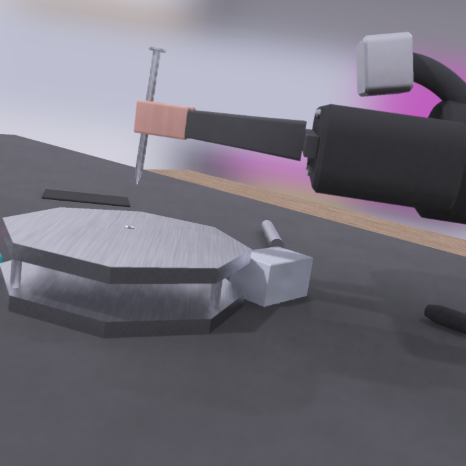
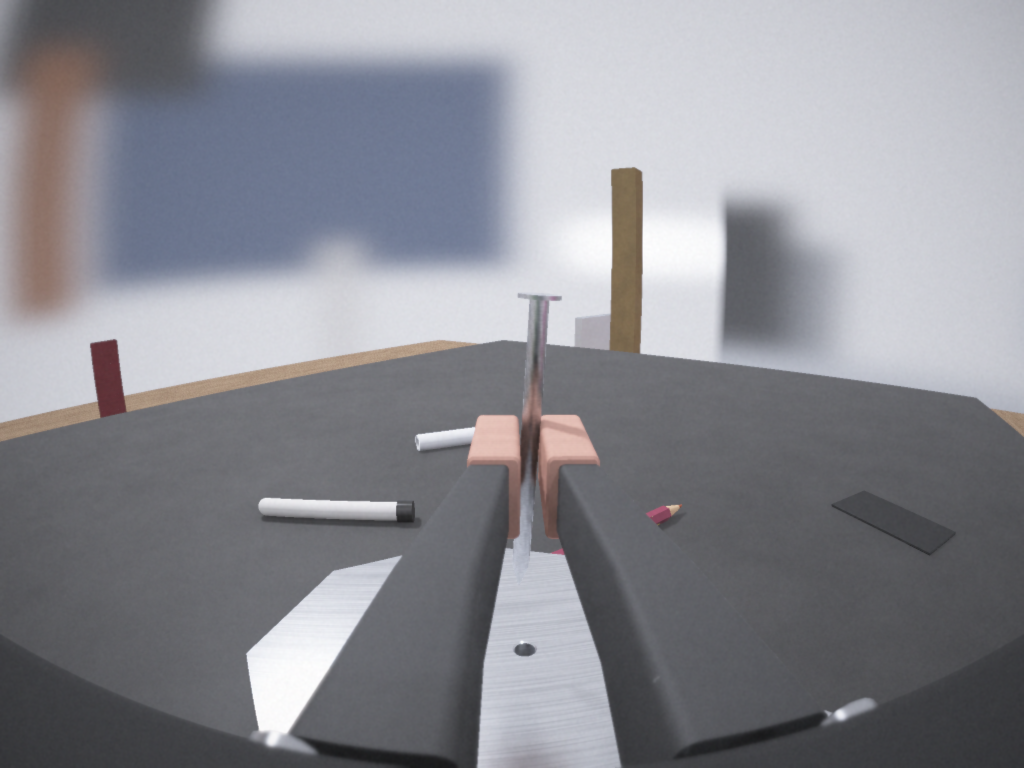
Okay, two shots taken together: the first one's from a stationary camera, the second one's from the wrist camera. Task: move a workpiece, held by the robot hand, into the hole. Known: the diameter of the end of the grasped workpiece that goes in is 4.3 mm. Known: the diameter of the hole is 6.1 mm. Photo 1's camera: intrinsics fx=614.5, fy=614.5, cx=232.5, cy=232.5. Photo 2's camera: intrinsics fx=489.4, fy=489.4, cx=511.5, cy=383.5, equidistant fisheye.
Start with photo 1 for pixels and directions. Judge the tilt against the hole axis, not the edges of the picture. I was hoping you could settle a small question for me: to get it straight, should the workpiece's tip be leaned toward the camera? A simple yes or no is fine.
No
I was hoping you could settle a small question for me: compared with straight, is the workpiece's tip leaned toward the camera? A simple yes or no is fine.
Yes
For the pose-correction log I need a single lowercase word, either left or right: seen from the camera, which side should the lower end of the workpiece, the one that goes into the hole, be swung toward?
right
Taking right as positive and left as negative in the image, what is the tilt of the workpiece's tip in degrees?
-2°
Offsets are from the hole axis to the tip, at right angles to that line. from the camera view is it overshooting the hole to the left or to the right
to the right
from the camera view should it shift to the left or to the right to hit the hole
to the left
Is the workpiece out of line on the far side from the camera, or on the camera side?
On the camera side, 2.2 mm.
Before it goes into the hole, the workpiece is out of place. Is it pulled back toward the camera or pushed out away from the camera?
Pulled back
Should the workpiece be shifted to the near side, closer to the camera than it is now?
No
